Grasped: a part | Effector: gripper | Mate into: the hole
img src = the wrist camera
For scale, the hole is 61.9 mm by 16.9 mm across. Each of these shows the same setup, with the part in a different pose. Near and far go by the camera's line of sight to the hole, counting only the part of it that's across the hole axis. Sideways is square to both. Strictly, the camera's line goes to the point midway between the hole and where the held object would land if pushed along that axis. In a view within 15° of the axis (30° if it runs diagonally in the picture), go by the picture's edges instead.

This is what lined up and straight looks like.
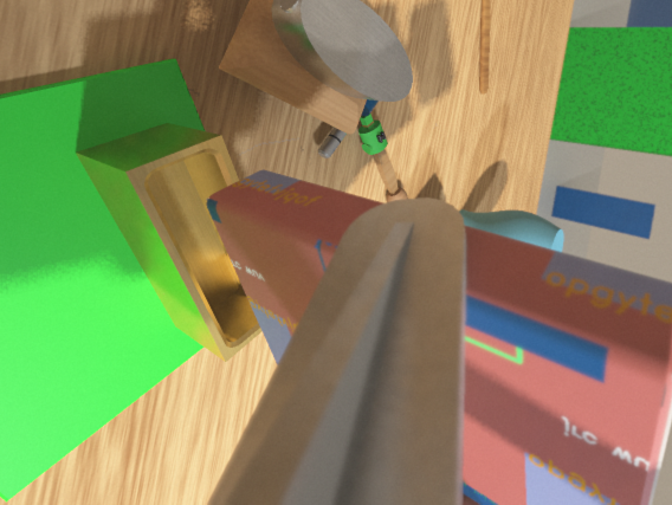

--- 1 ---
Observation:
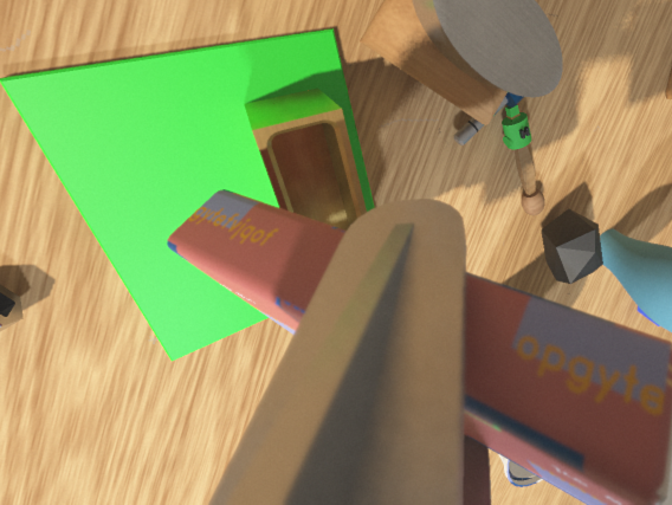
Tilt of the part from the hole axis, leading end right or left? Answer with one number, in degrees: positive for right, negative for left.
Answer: -28

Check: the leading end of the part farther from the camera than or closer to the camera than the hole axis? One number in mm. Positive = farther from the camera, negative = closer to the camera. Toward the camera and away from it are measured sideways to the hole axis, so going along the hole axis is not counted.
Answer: 4.1

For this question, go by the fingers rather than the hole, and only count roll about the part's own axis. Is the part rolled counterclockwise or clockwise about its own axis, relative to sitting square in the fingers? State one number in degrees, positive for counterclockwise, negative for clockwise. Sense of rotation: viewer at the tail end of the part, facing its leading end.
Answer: 20

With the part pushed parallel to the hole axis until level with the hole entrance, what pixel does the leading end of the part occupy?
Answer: [268, 259]
